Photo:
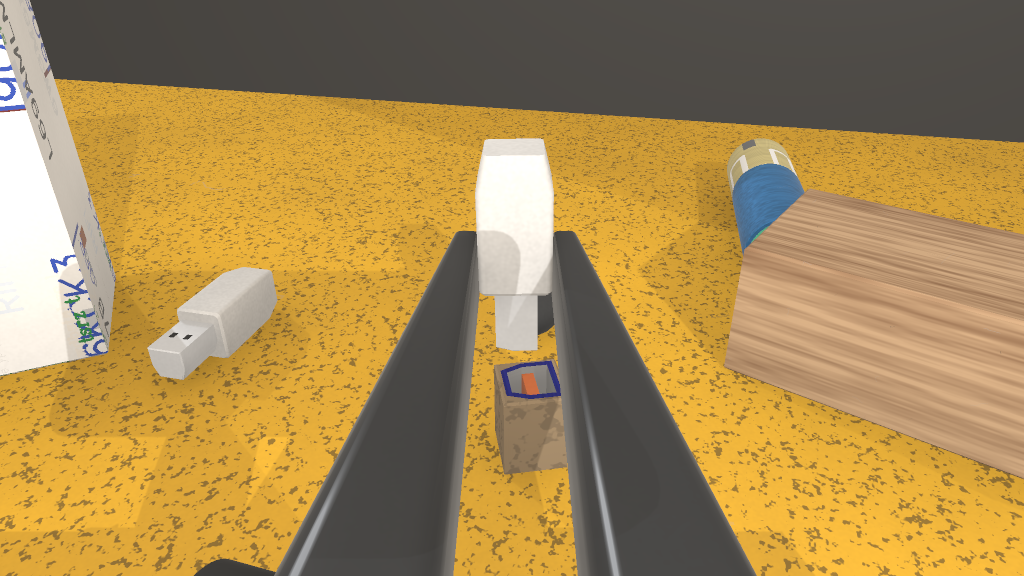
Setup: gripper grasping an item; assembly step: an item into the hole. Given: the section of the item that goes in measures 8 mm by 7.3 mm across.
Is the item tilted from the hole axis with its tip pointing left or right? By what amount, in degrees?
Right, 1°
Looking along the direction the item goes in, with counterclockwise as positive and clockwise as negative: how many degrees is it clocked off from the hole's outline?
-9°
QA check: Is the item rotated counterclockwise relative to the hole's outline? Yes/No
No
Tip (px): [516, 339]
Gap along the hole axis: 6.7 mm
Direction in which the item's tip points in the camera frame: [0.01, 0.88, 0.47]
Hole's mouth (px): [530, 380]
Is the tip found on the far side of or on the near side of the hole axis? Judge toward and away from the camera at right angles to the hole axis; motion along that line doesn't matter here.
Far side
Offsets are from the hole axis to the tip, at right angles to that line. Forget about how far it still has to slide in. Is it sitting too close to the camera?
No
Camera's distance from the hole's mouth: 12.8 cm
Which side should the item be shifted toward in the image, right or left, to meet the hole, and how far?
Right, 2.6 mm
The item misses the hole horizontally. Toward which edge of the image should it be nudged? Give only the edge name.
right
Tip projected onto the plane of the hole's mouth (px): [516, 369]
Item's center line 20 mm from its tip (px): [515, 239]
